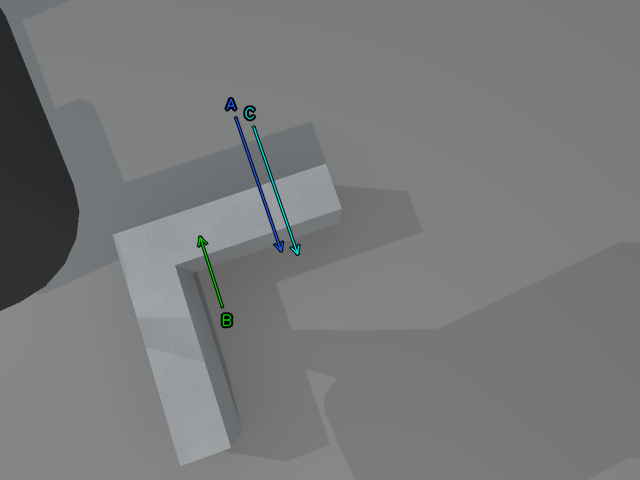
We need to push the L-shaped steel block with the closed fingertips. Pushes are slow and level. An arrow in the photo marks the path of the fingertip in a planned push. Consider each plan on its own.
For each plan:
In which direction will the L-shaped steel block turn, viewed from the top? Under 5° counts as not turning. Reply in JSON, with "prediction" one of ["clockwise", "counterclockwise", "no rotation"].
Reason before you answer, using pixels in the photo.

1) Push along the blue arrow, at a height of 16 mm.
Center of mass: (213, 286)
Path: (235, 117) to (281, 250)
Looking along the push, its line passes 31 mm left of the center of mass.
Pushing on the left turns it clockwise.
Answer: {"prediction": "clockwise"}

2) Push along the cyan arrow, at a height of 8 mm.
Center of mass: (213, 286)
Path: (253, 127) to (297, 254)
Looking along the push, its line passes 37 mm left of the center of mass.
Pushing on the left turns it clockwise.
Answer: {"prediction": "clockwise"}
